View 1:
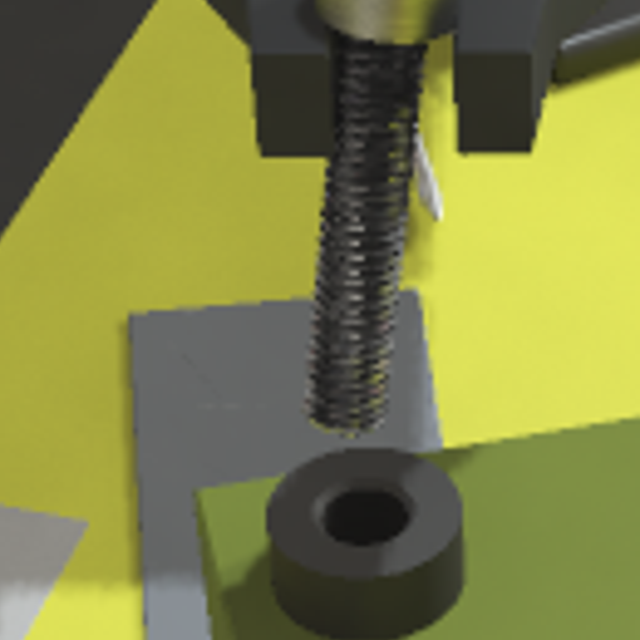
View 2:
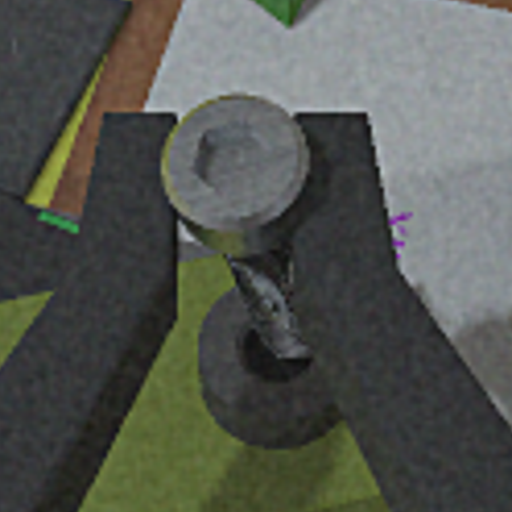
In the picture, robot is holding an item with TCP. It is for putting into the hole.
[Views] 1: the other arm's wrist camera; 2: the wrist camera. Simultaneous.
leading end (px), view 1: x=343, y=415
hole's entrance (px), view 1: x=364, y=511
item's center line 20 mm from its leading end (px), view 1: x=363, y=220
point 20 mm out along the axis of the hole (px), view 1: x=352, y=343
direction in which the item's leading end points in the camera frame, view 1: [-0.12, 0.76, 0.64]
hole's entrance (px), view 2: x=277, y=346
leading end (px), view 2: x=293, y=326
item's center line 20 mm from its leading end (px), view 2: x=271, y=264
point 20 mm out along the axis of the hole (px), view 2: x=281, y=261
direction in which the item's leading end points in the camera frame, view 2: [0.14, 0.36, 0.92]
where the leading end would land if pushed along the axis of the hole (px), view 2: x=291, y=364
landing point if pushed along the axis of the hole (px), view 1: x=349, y=494

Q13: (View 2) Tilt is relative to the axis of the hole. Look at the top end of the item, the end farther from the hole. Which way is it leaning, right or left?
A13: Left

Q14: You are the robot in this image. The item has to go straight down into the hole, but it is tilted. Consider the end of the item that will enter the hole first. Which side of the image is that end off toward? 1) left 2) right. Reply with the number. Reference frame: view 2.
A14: 2

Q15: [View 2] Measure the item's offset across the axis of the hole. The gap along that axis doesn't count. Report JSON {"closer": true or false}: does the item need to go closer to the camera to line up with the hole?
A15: {"closer": false}

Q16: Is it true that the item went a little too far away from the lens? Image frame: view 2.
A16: No

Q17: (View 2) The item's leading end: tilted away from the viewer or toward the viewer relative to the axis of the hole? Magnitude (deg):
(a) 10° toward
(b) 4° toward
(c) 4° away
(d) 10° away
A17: d

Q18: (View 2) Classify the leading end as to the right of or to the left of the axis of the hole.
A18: right
